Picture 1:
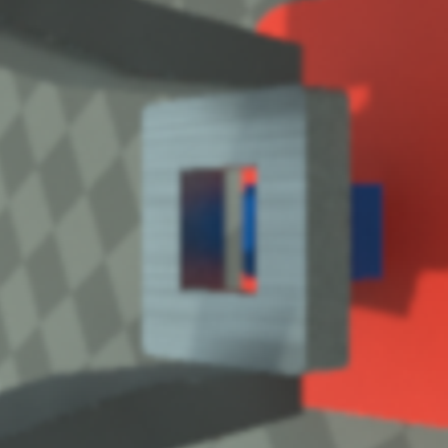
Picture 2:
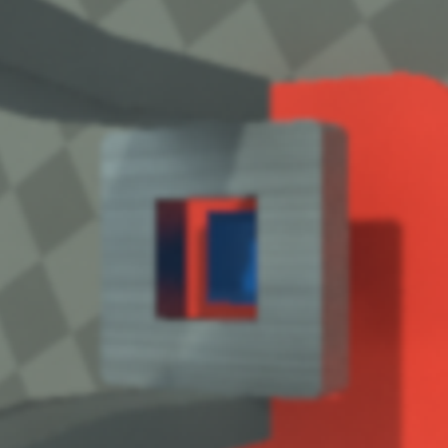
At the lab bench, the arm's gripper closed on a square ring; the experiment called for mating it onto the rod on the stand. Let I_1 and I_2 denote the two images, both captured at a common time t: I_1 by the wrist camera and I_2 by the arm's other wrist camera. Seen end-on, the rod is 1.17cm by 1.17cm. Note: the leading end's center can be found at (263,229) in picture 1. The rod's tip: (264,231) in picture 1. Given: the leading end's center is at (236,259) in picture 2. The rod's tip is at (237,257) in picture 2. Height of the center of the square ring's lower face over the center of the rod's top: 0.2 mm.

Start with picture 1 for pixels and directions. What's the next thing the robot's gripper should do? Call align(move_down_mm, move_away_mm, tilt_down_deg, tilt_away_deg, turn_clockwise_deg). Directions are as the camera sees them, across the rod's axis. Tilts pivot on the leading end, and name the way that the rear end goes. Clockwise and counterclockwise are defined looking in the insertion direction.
align(0.3, 0.0, 0, 0, 0)
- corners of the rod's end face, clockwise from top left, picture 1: (242,196), (287,195), (287,268), (242,266)
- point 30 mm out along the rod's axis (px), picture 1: (42,231)
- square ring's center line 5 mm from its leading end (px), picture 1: (229,229)
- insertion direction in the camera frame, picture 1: [0.80, 0.00, 0.60]
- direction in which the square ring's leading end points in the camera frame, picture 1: [0.80, 0.00, 0.60]
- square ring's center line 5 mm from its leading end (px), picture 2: (213,259)
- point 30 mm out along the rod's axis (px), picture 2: (77,256)
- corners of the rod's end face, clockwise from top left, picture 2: (208,222), (267,221), (267,292), (208,291)
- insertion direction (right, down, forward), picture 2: [0.58, 0.00, 0.81]
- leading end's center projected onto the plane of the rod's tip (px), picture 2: (237,259)
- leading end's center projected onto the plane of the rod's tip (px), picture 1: (264,229)
